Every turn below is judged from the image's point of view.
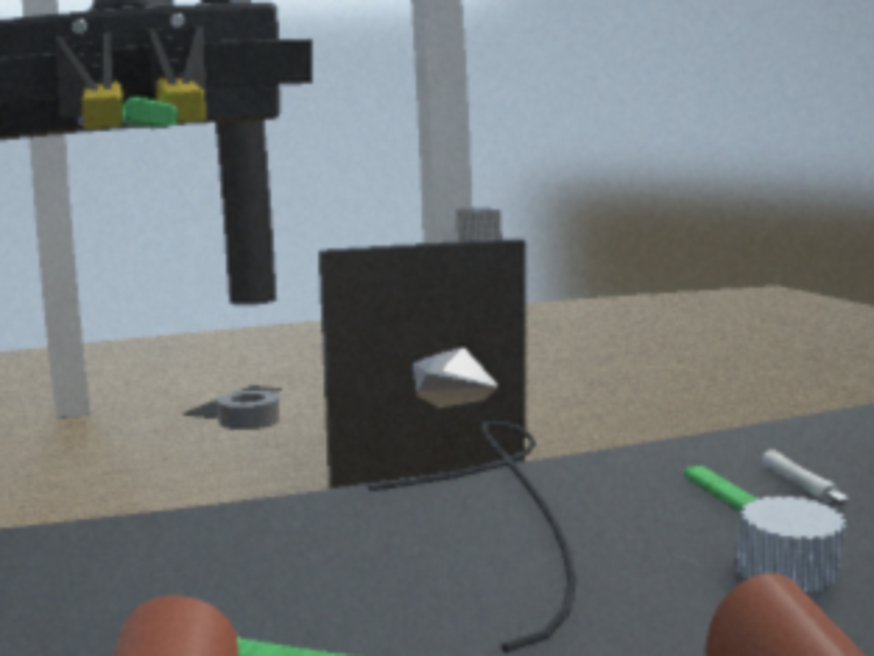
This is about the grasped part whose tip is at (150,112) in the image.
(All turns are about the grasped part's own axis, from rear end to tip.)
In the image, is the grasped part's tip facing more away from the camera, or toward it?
toward
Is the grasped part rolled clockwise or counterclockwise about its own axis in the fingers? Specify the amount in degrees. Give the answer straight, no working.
clockwise, 15 degrees
